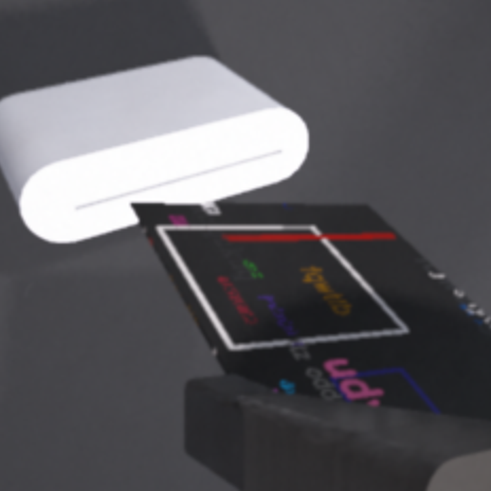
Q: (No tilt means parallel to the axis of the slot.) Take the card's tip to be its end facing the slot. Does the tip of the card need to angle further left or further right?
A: Further left
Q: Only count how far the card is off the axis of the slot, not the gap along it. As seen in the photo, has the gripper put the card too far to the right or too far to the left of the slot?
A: It has put it too far to the right.
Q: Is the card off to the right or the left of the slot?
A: It's off to the right.
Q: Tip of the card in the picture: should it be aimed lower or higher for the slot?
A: lower
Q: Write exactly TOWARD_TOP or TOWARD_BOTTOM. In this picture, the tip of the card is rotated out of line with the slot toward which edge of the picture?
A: TOWARD_TOP
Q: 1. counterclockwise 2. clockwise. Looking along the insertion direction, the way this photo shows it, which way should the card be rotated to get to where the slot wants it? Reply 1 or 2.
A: 1
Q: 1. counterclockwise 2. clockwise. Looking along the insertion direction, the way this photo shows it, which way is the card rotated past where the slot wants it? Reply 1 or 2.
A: 2
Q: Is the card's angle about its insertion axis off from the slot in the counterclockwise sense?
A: No.
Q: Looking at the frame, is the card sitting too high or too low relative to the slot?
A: Too high
